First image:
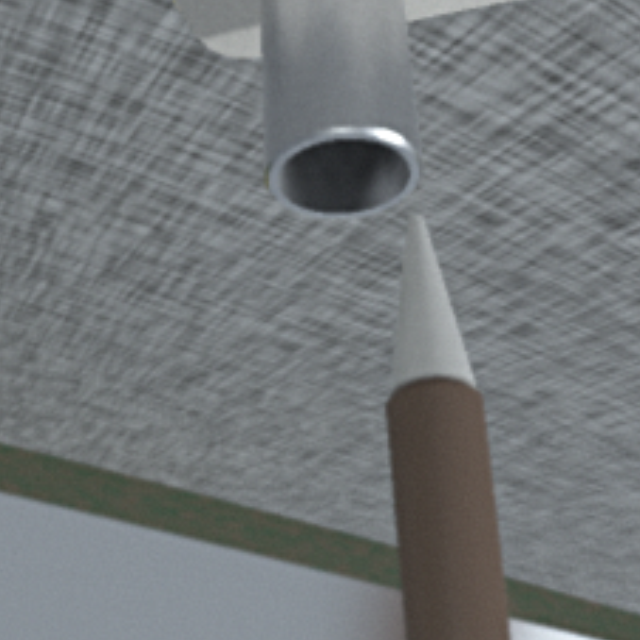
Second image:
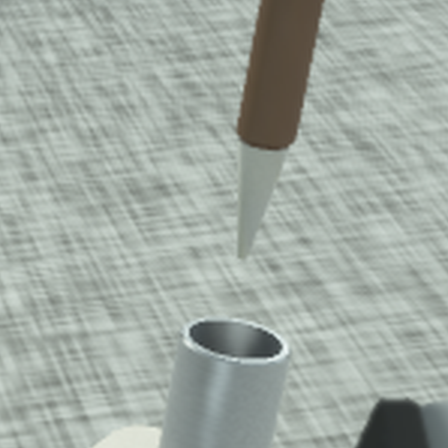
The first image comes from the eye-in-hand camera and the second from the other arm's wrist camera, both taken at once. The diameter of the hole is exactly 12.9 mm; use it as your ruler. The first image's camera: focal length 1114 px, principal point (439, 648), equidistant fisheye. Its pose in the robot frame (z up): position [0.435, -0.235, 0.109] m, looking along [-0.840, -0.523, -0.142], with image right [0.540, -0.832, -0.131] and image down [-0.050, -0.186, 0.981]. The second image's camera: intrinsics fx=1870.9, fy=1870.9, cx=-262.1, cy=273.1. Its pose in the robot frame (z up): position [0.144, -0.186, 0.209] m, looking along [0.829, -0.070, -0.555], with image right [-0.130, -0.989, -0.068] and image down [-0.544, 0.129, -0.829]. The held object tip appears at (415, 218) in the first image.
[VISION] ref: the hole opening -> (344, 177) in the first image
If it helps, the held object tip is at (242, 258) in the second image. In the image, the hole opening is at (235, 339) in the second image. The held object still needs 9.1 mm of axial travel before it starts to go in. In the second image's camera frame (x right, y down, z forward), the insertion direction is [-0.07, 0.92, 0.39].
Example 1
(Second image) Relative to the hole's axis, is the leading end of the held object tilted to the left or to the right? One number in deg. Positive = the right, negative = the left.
0
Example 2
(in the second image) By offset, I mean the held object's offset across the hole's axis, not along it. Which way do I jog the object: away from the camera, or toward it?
toward
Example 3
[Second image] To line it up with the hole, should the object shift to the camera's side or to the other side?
the camera's side
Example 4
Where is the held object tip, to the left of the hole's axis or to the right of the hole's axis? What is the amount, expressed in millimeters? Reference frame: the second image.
Left, 1.2 mm
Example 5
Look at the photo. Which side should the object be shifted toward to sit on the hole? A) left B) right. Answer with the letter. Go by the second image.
B
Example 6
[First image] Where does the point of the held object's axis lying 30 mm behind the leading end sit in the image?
(447, 536)
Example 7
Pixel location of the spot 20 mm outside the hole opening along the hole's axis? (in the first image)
(357, 358)
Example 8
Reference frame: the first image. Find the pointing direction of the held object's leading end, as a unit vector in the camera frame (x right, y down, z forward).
[-0.09, -0.98, 0.19]
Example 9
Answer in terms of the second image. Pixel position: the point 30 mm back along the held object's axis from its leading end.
(281, 54)
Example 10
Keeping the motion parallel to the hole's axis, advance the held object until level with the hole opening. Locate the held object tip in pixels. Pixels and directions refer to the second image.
(230, 315)
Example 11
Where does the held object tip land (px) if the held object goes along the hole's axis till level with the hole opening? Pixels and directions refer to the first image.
(406, 140)
